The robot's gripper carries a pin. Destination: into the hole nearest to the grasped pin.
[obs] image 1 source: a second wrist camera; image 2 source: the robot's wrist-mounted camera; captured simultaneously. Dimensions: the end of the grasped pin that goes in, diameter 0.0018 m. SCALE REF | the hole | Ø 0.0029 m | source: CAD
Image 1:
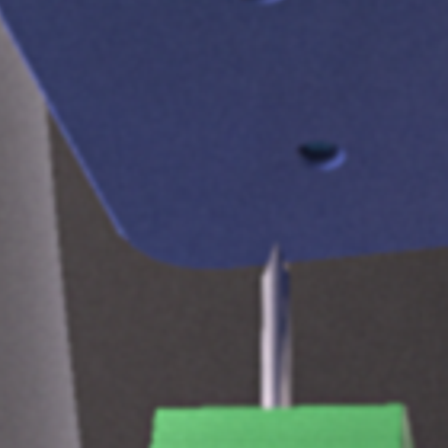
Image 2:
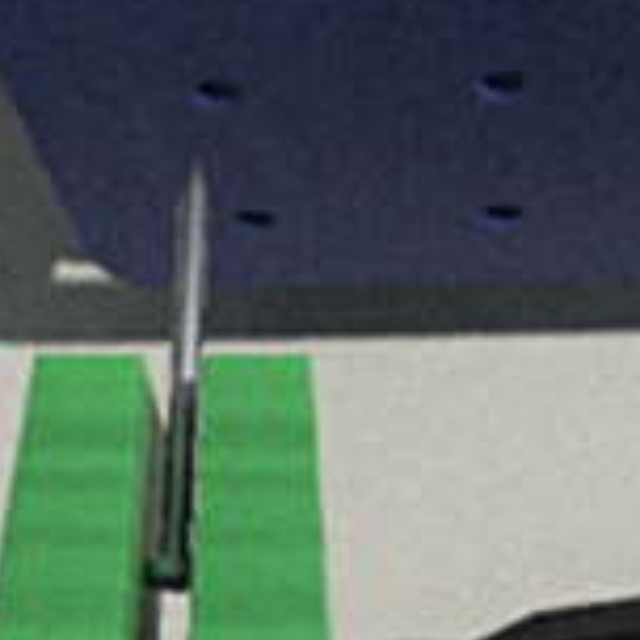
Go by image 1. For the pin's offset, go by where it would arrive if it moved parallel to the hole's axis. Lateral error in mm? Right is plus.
-3.0 mm
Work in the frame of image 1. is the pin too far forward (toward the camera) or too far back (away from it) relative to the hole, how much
too far back, 1.3 mm
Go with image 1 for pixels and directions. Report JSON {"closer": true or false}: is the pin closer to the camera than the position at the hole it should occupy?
{"closer": false}
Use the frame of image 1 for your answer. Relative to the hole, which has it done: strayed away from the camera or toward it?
away
